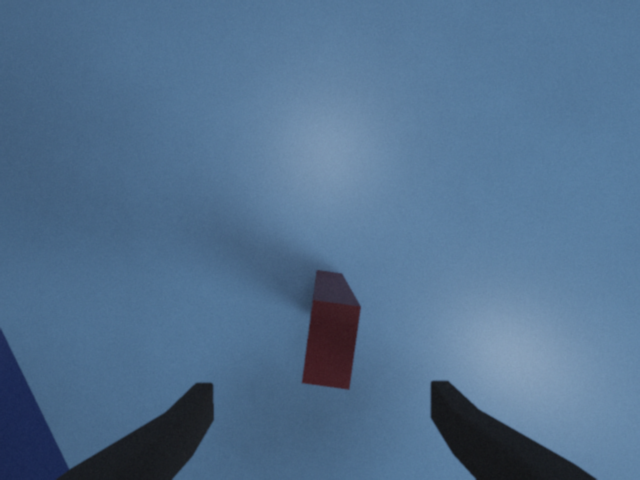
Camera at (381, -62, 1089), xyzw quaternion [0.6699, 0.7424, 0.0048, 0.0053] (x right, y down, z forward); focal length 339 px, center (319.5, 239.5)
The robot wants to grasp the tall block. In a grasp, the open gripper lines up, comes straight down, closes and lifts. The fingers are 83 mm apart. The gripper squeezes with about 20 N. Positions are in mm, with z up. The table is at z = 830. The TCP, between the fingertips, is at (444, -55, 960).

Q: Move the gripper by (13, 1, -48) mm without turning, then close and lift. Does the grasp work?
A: No.

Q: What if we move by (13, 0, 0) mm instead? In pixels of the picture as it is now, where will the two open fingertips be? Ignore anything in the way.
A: (210, 434) and (427, 432)

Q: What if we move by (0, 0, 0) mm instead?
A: (213, 401) and (430, 399)
